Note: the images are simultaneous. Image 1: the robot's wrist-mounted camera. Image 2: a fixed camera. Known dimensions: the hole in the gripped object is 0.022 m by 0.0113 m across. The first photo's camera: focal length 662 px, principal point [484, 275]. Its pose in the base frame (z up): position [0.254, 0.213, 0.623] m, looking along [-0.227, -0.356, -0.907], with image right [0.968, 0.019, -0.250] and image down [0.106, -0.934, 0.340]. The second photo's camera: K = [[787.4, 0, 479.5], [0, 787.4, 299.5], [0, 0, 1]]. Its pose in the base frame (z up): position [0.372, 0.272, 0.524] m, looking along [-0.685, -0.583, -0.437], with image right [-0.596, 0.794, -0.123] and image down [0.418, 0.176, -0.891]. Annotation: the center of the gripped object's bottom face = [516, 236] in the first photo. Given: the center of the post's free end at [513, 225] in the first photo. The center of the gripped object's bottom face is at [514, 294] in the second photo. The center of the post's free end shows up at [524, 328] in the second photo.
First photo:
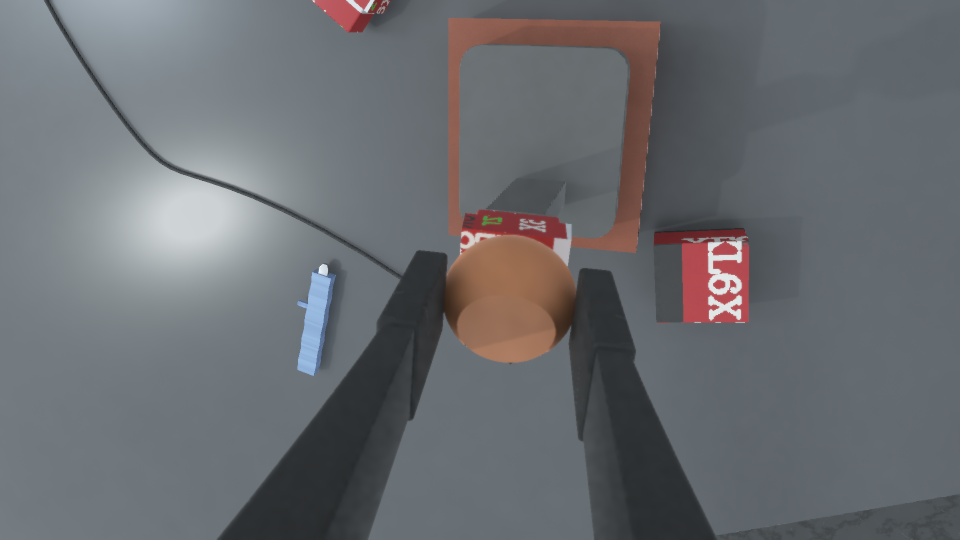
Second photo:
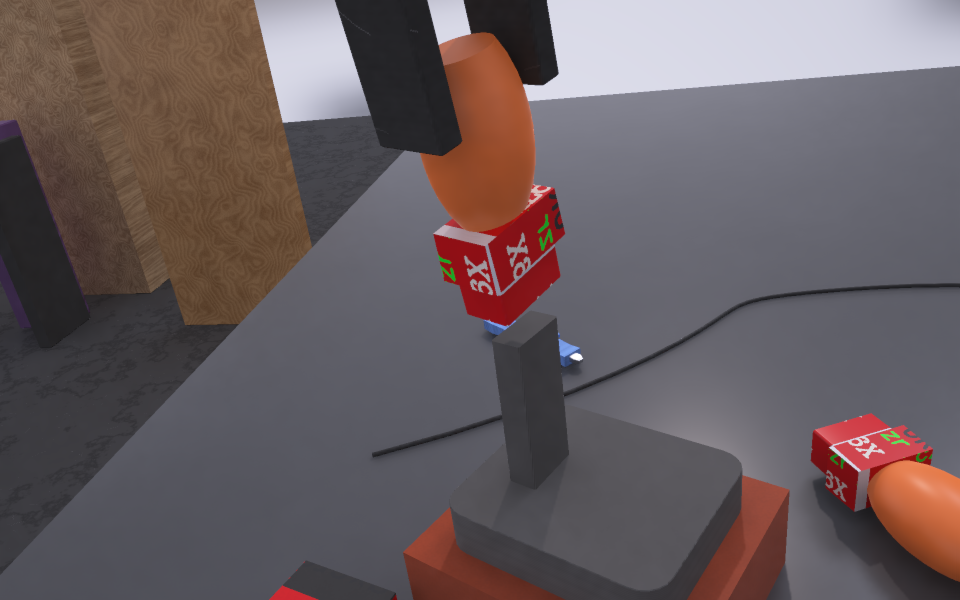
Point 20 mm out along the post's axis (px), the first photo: [499, 243]
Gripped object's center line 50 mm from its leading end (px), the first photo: [509, 294]
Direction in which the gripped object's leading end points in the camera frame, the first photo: [0.08, -0.34, 0.94]
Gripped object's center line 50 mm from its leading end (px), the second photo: [475, 130]
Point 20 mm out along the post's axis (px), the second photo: [517, 265]
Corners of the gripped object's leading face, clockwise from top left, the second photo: [465, 314], [520, 265], [562, 275], [508, 327]
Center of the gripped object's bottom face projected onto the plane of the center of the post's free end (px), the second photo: [519, 334]
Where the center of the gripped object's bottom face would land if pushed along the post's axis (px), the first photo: [524, 225]
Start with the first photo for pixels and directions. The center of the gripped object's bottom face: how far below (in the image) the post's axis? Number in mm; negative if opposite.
-0.4
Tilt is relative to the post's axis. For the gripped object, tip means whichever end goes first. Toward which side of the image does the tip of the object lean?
Left
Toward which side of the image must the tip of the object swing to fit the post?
Right
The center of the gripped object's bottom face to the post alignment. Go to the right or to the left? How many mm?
Left, 3.5 mm
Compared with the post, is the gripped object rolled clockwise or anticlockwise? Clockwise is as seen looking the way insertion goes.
Clockwise
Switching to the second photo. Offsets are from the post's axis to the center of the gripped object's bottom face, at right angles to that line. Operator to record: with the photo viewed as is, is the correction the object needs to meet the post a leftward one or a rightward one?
Rightward
